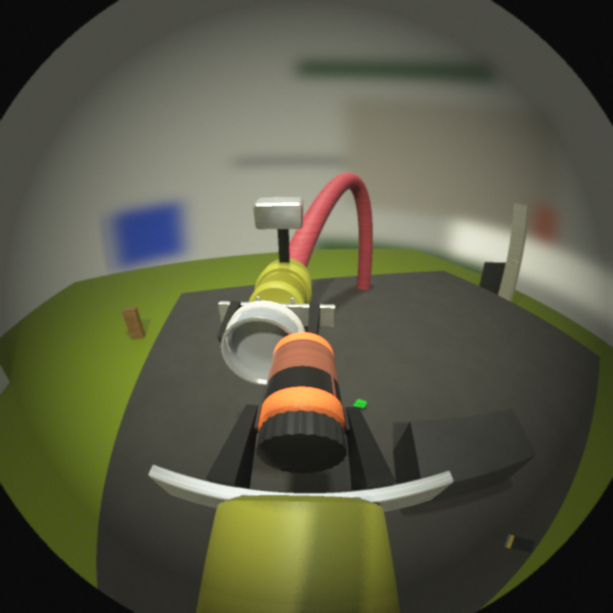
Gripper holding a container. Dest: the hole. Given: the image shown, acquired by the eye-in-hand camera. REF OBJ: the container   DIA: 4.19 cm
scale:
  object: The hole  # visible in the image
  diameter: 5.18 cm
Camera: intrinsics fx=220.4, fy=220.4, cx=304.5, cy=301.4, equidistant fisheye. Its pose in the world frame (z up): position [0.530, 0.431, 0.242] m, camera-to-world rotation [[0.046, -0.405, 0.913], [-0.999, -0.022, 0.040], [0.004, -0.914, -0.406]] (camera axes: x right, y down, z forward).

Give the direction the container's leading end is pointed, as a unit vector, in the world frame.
[1.00, 0.04, -0.03]

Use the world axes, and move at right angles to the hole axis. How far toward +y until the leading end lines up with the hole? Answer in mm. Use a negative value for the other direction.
30.0

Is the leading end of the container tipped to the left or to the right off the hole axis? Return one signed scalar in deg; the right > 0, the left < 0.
0

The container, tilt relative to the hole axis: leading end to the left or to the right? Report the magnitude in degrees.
0 degrees

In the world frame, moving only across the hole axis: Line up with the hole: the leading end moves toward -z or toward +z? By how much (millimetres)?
0.6 mm +z

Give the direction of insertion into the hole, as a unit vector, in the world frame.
[1.00, 0.04, -0.03]
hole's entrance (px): [260, 354]
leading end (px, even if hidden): [303, 356]
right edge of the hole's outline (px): [296, 361]
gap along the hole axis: 0.1 mm
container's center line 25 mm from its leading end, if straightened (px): [302, 380]
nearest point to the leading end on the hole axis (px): [260, 355]
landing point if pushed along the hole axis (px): [303, 356]
